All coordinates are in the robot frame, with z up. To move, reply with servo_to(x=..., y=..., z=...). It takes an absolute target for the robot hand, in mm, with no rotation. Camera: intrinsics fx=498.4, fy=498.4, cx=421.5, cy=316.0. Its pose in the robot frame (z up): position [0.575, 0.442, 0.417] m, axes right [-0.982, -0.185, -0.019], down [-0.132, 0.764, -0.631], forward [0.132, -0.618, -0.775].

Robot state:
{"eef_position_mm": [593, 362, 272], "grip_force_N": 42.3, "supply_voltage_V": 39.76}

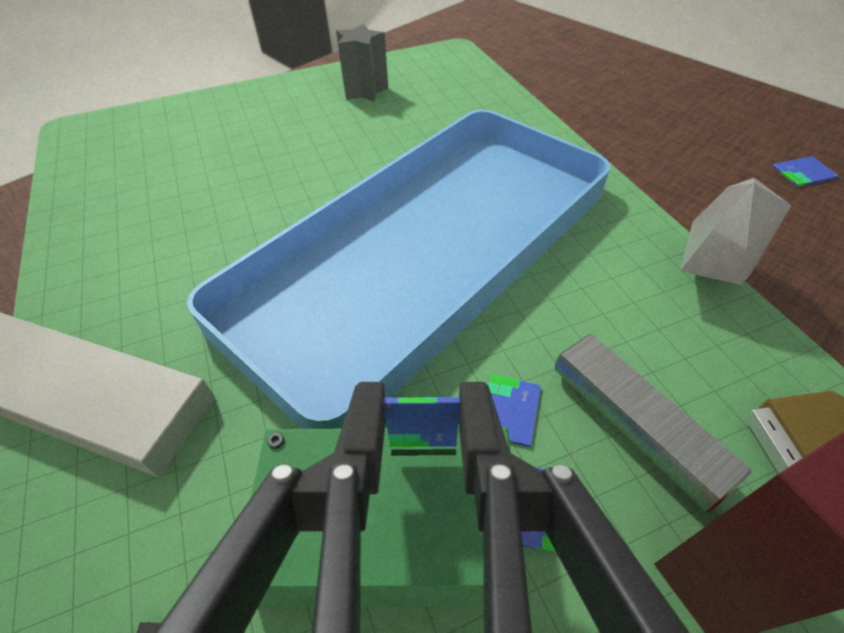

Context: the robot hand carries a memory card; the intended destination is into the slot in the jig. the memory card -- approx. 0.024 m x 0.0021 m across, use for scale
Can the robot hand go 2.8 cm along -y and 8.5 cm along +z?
servo_to(x=593, y=334, z=357)

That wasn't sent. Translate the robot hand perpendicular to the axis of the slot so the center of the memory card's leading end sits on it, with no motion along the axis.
servo_to(x=593, y=362, z=272)
